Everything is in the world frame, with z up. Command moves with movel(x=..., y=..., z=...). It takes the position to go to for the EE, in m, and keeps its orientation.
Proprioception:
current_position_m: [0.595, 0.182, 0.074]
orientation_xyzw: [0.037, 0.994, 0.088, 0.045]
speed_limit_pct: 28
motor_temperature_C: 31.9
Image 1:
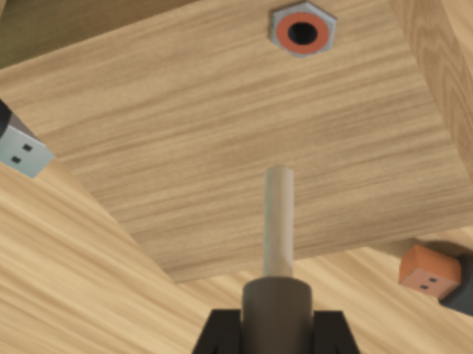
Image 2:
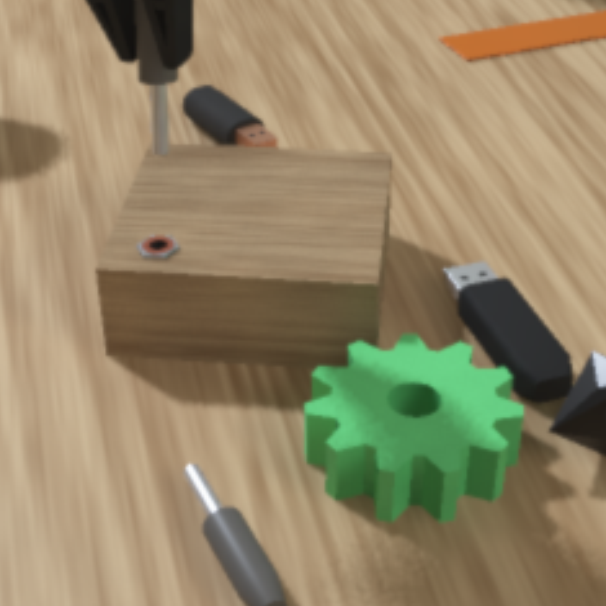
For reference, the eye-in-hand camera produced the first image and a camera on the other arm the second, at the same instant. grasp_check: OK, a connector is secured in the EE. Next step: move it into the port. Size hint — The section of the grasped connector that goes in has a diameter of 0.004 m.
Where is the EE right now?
[0.595, 0.182, 0.074]
